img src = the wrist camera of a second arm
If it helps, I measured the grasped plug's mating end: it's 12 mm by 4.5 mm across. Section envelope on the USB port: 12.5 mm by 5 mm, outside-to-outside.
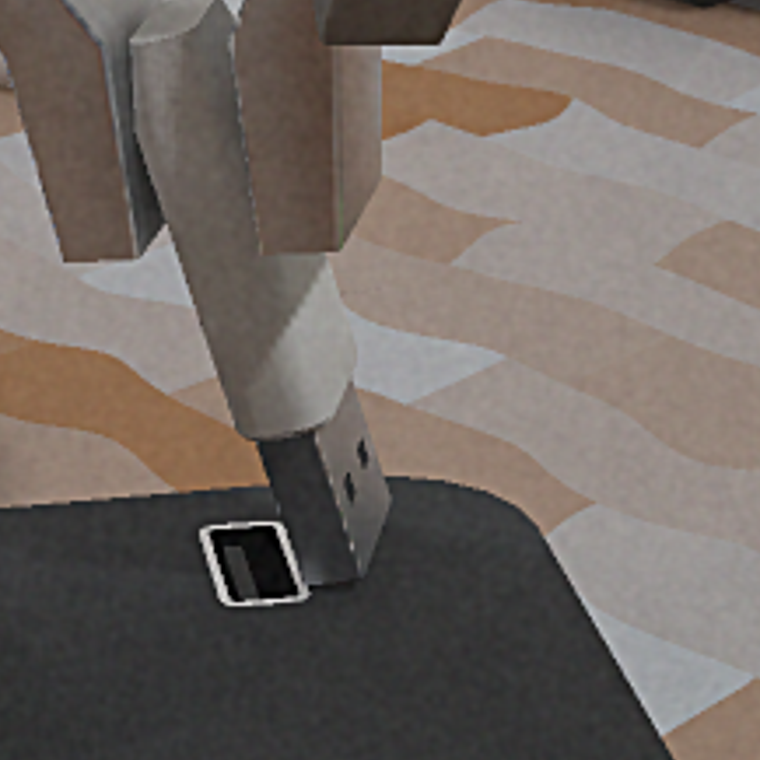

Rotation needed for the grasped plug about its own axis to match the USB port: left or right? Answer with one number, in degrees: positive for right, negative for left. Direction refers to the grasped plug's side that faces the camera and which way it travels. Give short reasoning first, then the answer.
Across its tip, its midline runs from (319, 548) to (379, 540)
Matched to the USB port, that would run from (319, 553) to (379, 535)
So it's rolled about 21° left
Final answer: 21

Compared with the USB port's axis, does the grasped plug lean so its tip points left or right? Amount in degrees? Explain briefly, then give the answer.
Tip at (349, 544)
30 mm back along its center line: (225, 170)
If it were straight, that would be at (323, 151)
The difference has a component of 99.5 px left
At about 14.44 px/mm, that's 99.5 / 14.44 = 6.9 mm
Its rear end leans asin(6.9 / 30) = 13° that way, so its tip points right
Final answer: 13 degrees right

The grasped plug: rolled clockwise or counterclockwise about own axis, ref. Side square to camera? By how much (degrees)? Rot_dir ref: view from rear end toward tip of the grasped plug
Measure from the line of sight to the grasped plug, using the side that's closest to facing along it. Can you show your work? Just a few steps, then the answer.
Across its tip, its midline runs from (319, 548) to (379, 540)
Square to the camera, that would run from (319, 553) to (379, 535)
So it's rolled about 19° clockwise
Final answer: 19 degrees clockwise
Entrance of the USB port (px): (252, 562)
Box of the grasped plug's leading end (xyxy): [303, 501, 393, 589]
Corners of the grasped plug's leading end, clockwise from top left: (335, 509), (393, 501), (364, 581), (303, 589)
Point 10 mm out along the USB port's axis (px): (243, 435)
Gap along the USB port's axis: 1.0 mm
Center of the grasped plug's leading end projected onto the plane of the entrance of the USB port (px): (350, 557)
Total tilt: 13 degrees
